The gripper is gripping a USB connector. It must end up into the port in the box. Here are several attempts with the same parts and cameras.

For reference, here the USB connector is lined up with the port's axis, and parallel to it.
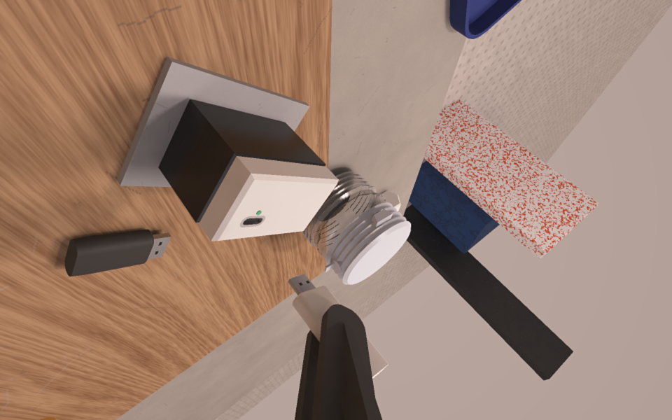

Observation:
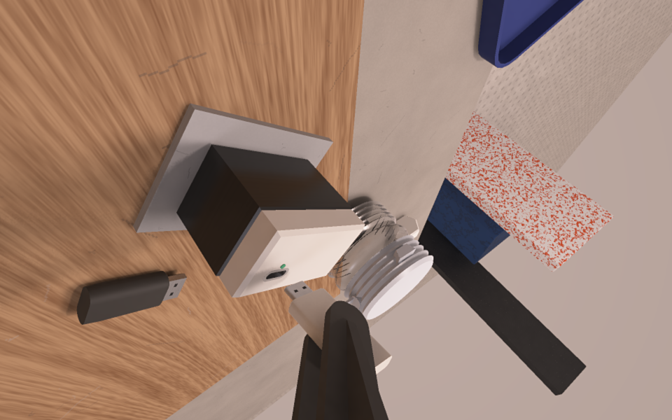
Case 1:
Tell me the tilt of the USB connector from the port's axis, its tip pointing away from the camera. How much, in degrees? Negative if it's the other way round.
+10

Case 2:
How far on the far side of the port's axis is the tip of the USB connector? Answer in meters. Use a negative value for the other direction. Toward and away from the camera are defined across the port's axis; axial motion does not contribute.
+0.0030

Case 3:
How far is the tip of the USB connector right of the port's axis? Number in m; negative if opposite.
+0.0025
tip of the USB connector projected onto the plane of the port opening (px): (284, 273)
